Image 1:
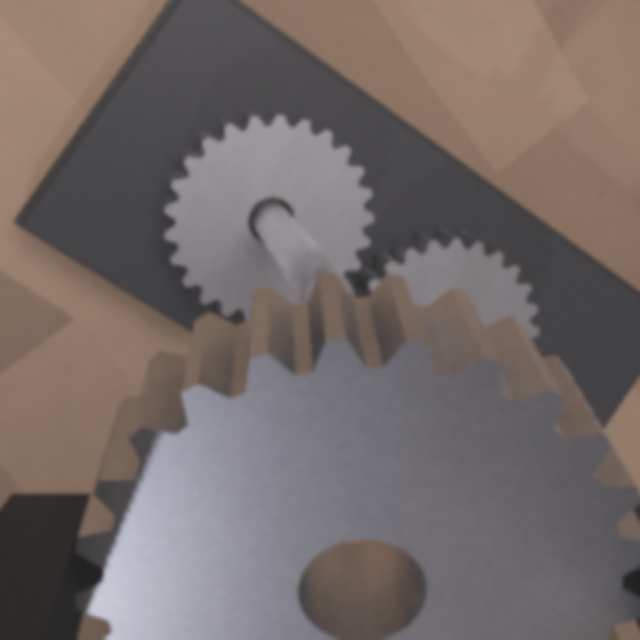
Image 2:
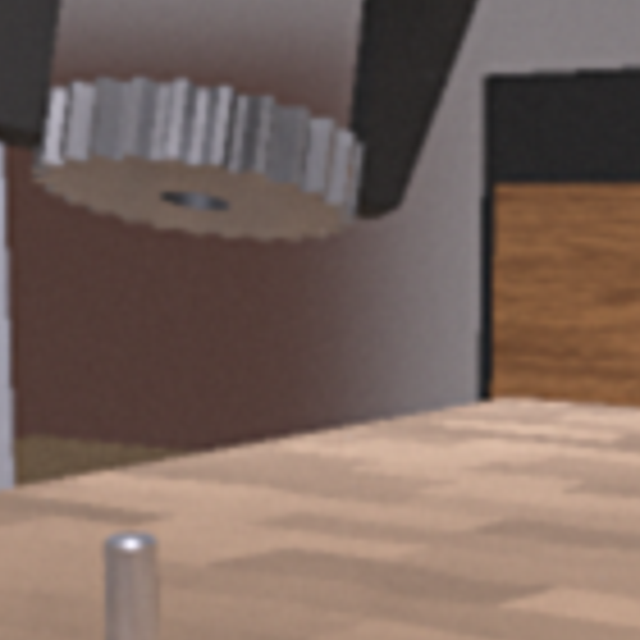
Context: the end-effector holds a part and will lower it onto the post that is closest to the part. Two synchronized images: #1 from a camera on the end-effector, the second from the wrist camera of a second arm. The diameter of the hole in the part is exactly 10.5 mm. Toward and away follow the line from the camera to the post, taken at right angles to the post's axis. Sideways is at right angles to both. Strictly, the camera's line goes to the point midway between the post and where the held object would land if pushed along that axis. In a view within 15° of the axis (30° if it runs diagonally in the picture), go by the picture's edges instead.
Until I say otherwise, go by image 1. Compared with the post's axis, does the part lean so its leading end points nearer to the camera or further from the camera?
Nearer

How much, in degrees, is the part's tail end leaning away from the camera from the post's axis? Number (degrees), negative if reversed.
3

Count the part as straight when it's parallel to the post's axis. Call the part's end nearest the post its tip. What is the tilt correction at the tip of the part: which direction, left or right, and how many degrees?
Left, 14°

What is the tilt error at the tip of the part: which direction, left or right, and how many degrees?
Right, 14°

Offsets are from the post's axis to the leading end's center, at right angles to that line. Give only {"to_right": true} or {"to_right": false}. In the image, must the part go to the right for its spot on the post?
{"to_right": true}

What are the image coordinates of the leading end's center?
(350, 497)

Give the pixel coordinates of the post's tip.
(330, 299)

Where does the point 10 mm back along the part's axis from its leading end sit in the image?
(362, 588)

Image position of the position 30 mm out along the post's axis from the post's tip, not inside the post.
(394, 385)

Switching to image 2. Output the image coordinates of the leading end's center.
(195, 200)

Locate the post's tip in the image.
(130, 536)

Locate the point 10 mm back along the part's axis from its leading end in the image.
(204, 133)

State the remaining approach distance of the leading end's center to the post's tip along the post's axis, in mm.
48.7 mm

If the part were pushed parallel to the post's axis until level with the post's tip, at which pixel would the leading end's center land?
(199, 531)

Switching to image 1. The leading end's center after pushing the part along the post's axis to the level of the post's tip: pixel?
(263, 312)
